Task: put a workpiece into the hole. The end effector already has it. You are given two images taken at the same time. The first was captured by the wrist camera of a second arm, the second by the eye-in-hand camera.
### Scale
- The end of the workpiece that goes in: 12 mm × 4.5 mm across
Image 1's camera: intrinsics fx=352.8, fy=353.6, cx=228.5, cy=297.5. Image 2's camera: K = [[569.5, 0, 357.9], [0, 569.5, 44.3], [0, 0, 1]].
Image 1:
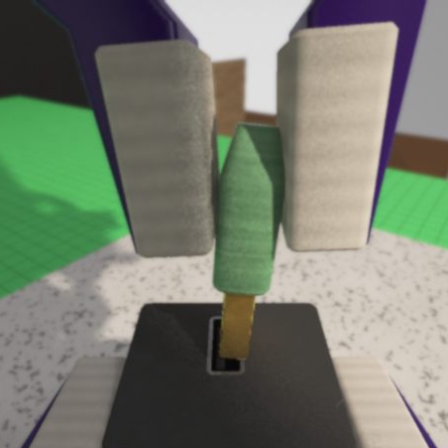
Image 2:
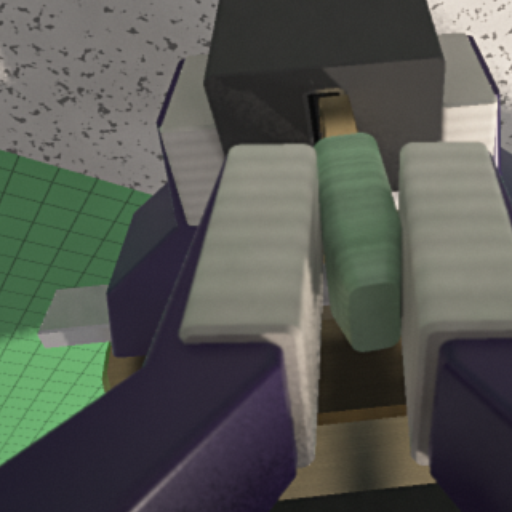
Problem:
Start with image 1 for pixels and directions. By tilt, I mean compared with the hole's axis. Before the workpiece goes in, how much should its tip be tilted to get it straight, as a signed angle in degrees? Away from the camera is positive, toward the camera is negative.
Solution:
+13°

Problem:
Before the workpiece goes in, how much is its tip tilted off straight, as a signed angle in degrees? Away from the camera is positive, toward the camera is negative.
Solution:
-13°

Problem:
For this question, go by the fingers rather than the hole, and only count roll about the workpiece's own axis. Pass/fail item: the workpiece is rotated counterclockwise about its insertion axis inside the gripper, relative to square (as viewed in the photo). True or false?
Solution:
True

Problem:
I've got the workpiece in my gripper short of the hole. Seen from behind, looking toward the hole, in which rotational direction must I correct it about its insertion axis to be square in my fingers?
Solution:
Clockwise

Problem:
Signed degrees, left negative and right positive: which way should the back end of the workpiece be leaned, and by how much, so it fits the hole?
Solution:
-5°

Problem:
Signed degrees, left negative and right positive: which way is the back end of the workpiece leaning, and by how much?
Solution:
+5°

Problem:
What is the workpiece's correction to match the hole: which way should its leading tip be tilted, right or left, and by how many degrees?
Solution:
Right, 5 degrees

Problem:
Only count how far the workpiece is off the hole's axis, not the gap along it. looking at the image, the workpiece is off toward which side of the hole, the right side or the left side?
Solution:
the right side

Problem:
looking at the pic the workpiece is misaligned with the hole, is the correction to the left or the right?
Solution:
to the left
